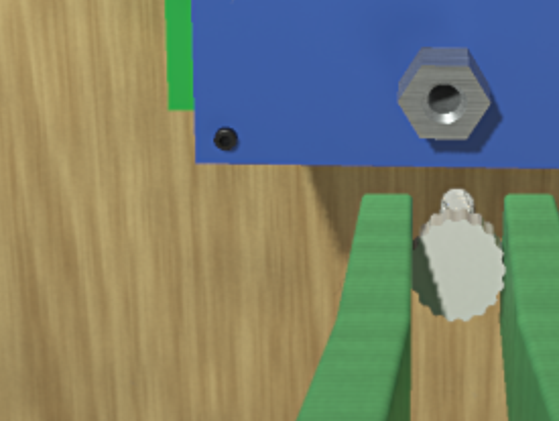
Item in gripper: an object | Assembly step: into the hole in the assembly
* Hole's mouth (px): (444, 102)
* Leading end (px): (457, 205)
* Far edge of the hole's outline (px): (444, 117)
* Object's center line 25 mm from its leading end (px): (457, 264)
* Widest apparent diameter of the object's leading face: 35 px
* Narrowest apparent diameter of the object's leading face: 32 px
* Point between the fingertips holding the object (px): (456, 260)
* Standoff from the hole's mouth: 22.8 mm
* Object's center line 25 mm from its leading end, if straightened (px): (462, 333)
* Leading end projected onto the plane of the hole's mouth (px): (453, 118)
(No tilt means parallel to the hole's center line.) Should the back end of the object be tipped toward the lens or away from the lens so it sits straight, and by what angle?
Away from the lens, 20°
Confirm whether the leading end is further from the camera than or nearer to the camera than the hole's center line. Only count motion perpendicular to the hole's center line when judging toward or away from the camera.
Further
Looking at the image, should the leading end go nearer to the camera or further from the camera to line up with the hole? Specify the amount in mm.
Nearer, 2.9 mm
